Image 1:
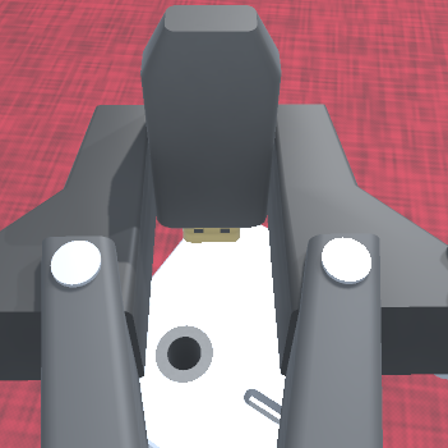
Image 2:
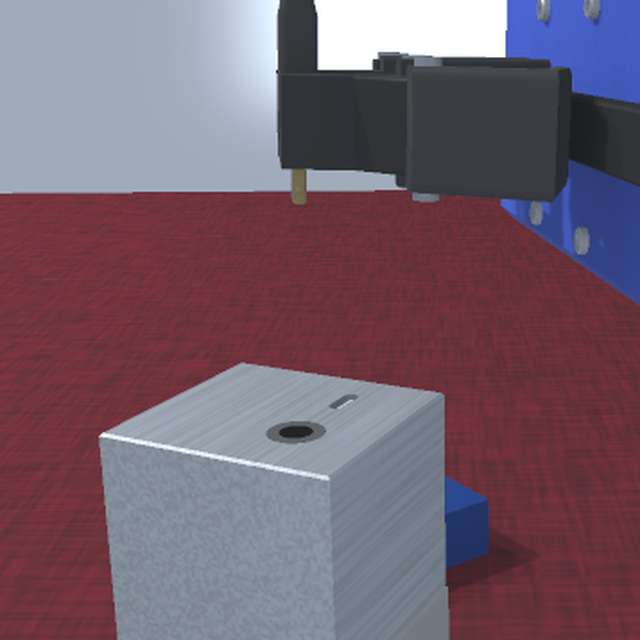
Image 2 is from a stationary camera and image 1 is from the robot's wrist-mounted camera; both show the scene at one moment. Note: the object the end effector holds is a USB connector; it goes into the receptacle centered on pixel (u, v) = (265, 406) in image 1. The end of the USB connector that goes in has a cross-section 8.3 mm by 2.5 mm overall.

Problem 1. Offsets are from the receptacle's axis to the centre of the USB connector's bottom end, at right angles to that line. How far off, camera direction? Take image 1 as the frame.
7.6 mm too far from the camera.
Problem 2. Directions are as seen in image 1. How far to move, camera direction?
7.6 mm toward the camera.
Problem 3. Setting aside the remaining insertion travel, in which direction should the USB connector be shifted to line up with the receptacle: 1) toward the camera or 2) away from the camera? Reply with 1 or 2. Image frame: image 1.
1
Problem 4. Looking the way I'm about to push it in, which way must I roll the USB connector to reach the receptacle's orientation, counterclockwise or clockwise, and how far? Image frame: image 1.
Clockwise, 34°.
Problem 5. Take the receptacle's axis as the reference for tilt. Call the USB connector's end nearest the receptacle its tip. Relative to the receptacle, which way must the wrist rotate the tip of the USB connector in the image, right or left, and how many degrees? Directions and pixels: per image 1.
Right, 2 degrees
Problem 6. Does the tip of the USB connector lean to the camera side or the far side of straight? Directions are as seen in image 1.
It leans to the far side, by 2°.
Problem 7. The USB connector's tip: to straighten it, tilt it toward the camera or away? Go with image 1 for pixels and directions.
Toward, by 2°.
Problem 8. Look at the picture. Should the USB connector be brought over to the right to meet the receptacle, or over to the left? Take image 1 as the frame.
right
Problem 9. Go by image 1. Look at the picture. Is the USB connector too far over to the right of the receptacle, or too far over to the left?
left
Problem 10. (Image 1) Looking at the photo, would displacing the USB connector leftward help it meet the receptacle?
No
